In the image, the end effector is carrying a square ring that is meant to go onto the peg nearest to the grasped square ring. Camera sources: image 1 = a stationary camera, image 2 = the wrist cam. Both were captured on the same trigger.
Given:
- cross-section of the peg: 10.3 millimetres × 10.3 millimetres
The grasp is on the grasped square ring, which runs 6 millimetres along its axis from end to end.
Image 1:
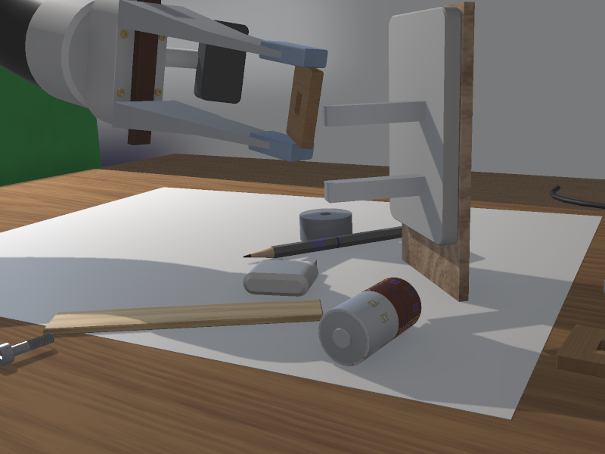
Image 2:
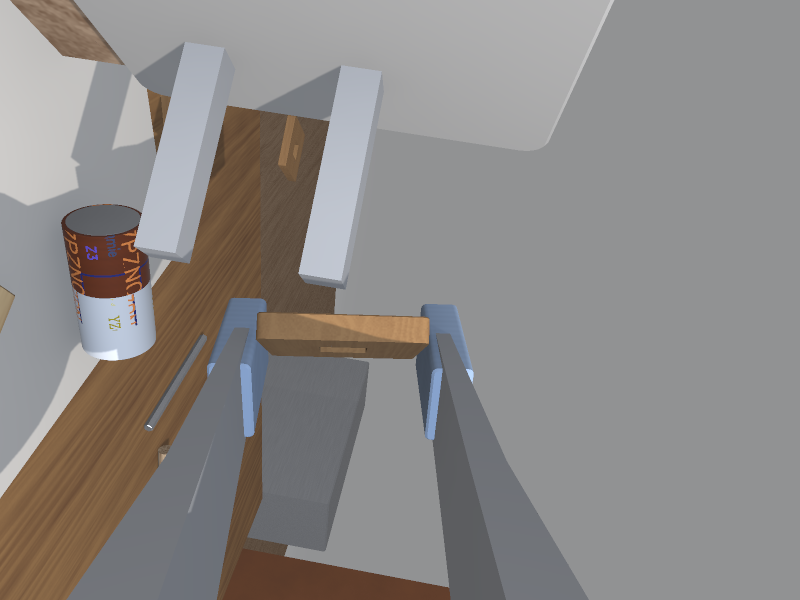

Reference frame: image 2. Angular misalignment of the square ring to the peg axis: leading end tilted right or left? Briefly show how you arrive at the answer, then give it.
Leading end at x=343, y=326
10 mm back along its center line: x=342, y=366
If it were straight, that would be at x=336, y=365
The difference has a component of 6.3 px right
At about 4.07 px/mm, that's 6.3 / 4.07 = 1.5 mm
Its rear end leans asin(1.5 / 10) = 9° that way, so its leading end points left
=> Left
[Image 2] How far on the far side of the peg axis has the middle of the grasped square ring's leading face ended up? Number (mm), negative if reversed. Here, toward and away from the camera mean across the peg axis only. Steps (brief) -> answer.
Image 2: leading end at x=343, y=326, peg at x=322, y=281
Image 1: leading end at x=309, y=105, peg at x=324, y=116
Let g be the gap along the axis, d the offset away from image 2's camera, and s the offset to the right in image 2
s ≈ 7.2 mm
In image 2 it looks 9.8 mm out along the axis: 0.98 g + 0.19 d = 9.8
In image 1 it looks 7.5 mm out along the axis: 0.97 g - 0.24 d - 0.06 s = 7.5
Solving: g = 9.2 mm, d = 4.1 mm
=> +4.1
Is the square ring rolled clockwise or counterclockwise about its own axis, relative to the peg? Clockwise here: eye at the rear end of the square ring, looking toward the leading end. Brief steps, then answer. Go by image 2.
Across its leading end, its midline runs from x=265, y=323 to x=420, y=328
Matched to the peg, that would run from x=267, y=325 to x=421, y=327
So it's rolled about 6° clockwise
=> Clockwise
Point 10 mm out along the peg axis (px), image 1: x=306, y=117
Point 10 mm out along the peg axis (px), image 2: x=314, y=321
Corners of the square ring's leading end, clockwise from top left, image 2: x=256, y=311, x=430, y=316, x=412, y=337, x=273, y=334
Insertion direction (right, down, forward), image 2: [0.17, -0.97, 0.17]
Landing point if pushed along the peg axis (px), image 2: x=350, y=290
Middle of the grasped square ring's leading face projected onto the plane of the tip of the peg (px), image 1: x=326, y=104
